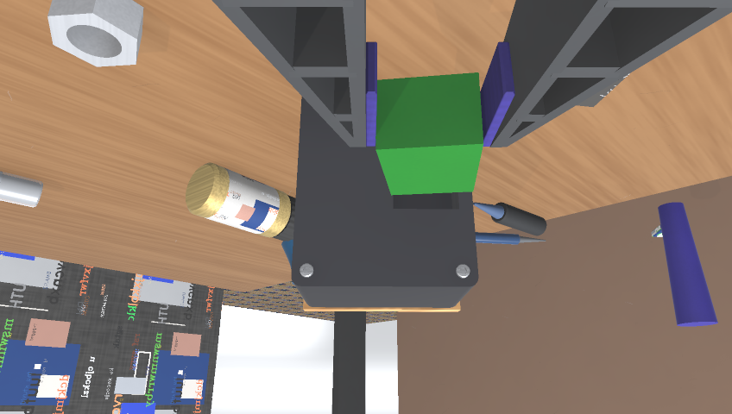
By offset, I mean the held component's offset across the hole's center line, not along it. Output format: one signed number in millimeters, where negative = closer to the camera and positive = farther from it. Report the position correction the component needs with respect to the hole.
9.4
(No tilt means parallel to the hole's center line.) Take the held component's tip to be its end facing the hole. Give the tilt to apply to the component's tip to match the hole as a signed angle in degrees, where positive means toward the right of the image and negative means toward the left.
-6.0°
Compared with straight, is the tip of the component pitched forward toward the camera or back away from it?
The tip is pitched back away from the camera.
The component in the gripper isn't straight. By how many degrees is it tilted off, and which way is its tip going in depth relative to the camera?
7.9°, tip away from the camera
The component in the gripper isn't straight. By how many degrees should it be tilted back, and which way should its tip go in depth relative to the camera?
7.9°, tip toward the camera
